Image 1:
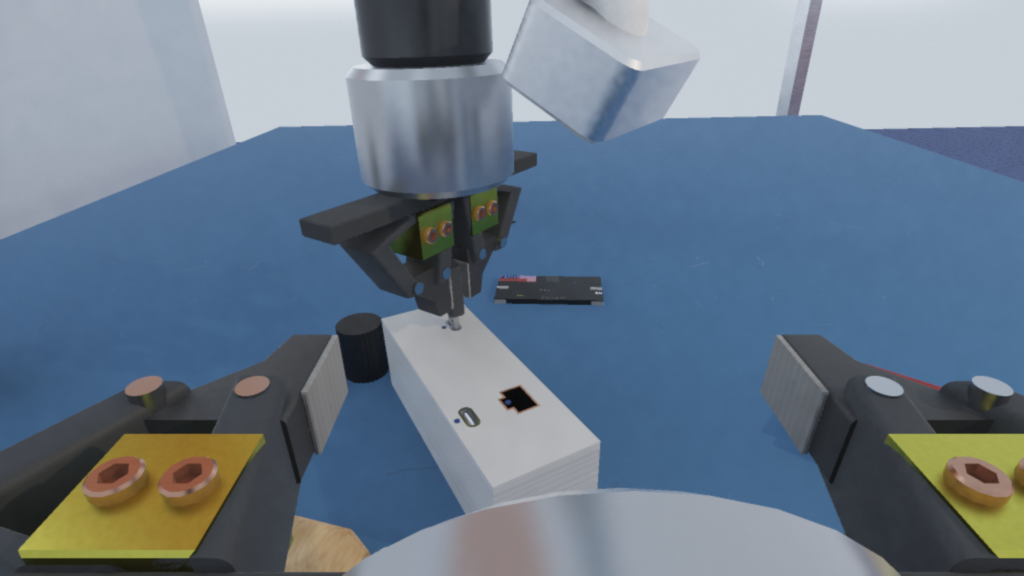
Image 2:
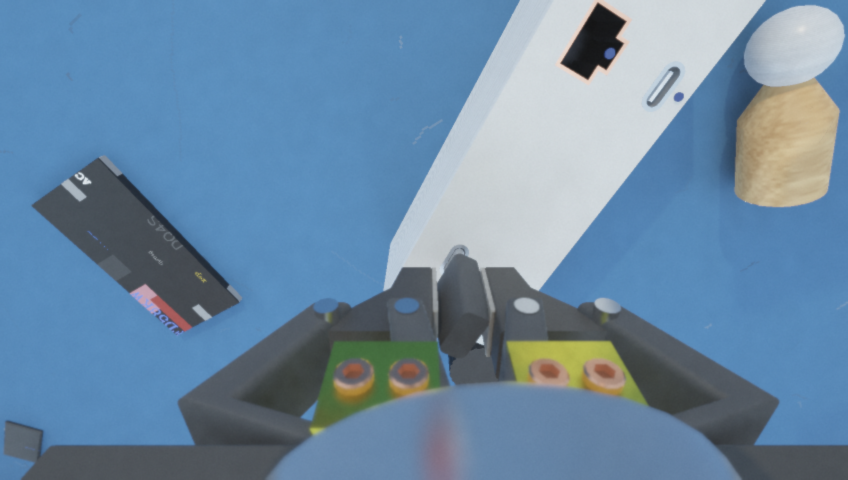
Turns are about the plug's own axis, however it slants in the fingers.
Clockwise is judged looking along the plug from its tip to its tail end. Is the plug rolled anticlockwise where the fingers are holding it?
Yes
